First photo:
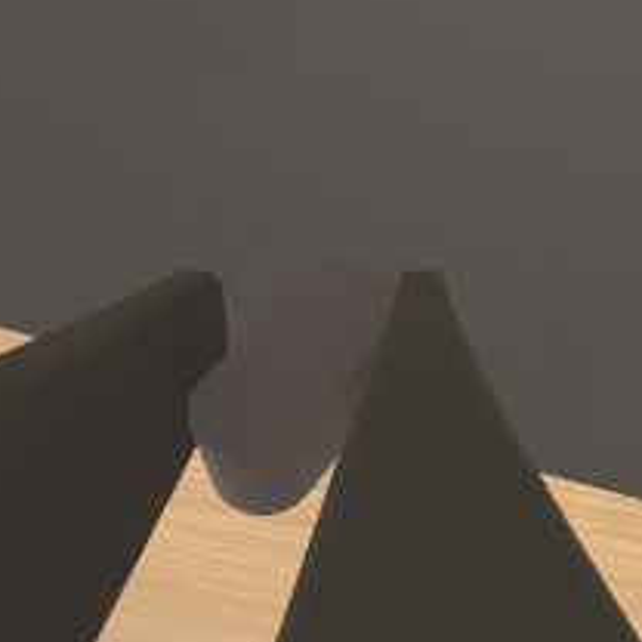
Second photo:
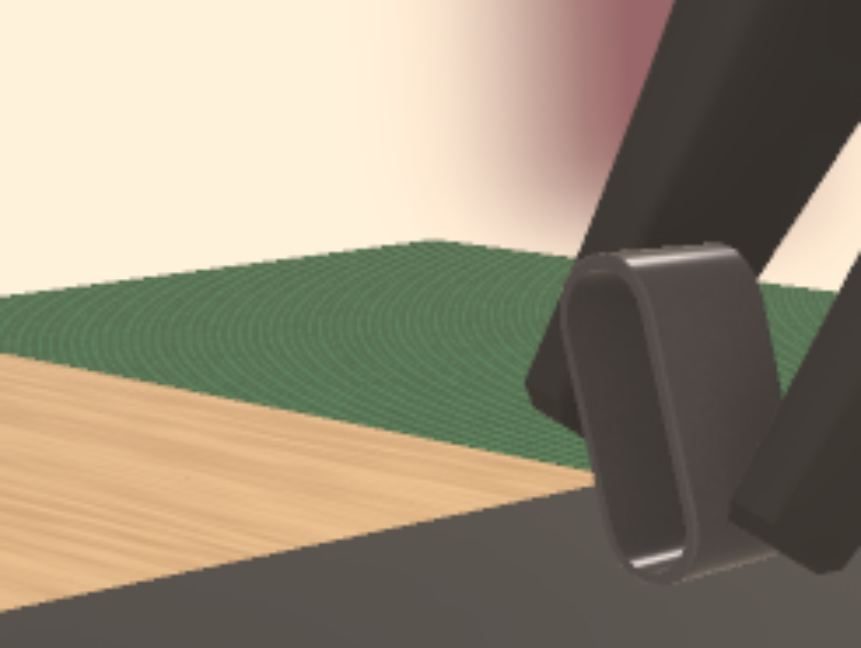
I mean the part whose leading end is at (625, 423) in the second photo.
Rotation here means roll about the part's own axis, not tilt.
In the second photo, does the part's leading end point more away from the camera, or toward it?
Toward

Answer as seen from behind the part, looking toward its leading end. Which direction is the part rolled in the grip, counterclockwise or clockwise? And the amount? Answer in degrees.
Clockwise, 31°
